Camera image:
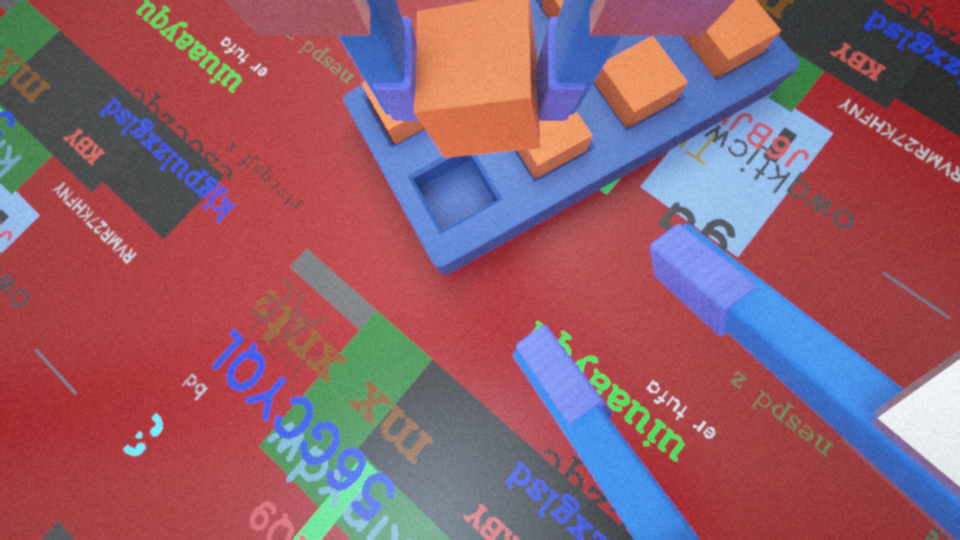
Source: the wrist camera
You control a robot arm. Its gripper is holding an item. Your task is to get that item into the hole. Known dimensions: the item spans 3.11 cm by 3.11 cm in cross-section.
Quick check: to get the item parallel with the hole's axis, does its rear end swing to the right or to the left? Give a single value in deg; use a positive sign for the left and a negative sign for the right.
-9.0
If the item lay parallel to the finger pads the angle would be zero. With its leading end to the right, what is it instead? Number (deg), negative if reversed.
12.4
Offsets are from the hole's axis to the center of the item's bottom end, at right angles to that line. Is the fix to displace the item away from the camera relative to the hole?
Yes
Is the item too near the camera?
Yes
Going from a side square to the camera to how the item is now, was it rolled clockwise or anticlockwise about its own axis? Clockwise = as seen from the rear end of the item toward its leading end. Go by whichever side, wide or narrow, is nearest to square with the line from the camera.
clockwise
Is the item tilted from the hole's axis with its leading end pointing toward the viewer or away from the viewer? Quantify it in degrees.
2.0 degrees toward
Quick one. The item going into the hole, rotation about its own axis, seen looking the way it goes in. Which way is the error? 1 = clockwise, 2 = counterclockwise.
1
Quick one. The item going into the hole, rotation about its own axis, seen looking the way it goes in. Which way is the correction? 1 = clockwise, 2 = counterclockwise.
2
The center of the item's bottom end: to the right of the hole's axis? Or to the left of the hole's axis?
right
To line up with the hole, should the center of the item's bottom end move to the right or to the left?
left
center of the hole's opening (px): (454, 187)
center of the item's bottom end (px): (491, 108)
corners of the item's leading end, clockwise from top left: (445, 72), (537, 59), (540, 148), (444, 158)
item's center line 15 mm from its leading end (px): (481, 81)
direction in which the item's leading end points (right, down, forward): [0.22, 0.19, 0.96]
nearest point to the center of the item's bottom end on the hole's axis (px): (426, 94)
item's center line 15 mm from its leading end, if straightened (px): (489, 80)
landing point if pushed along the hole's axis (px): (496, 197)
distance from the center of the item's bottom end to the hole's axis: 22 mm
